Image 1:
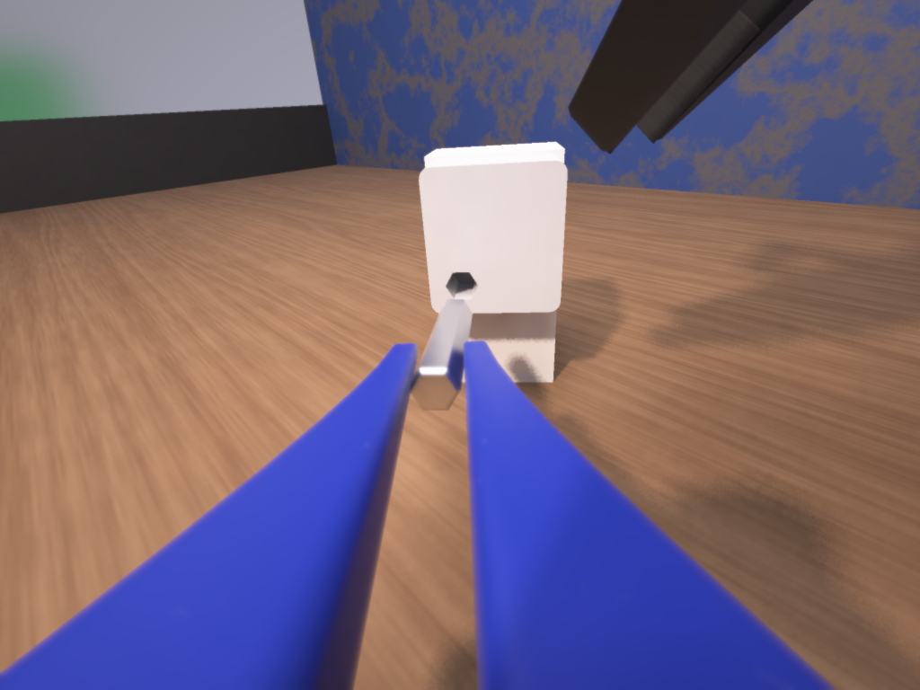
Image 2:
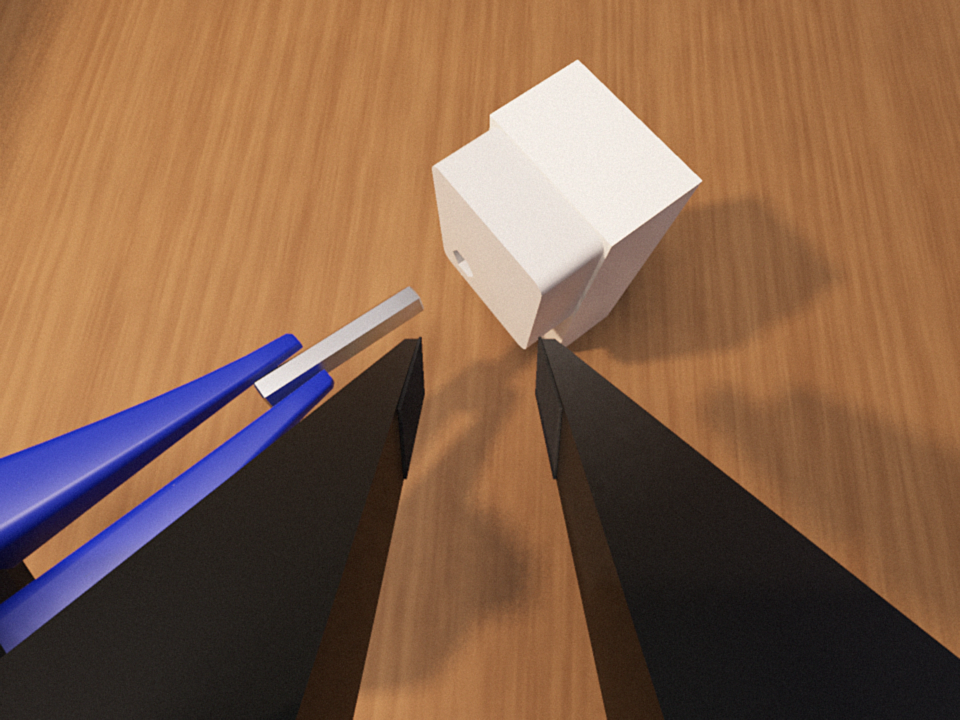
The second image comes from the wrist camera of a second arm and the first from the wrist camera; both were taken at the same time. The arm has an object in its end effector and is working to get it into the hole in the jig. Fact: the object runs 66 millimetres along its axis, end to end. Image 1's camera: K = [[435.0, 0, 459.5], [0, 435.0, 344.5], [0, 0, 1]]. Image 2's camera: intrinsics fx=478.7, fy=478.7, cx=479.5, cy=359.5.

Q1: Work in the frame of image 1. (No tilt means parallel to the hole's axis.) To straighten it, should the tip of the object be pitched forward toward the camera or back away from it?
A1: The tip should be pitched forward toward the camera.
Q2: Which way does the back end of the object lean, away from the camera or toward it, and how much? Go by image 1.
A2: Toward the camera, 9 degrees.
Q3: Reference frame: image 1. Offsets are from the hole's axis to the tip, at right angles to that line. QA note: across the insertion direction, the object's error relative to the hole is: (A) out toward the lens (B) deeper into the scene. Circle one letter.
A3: B
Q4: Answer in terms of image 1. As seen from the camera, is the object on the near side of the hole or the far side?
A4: far
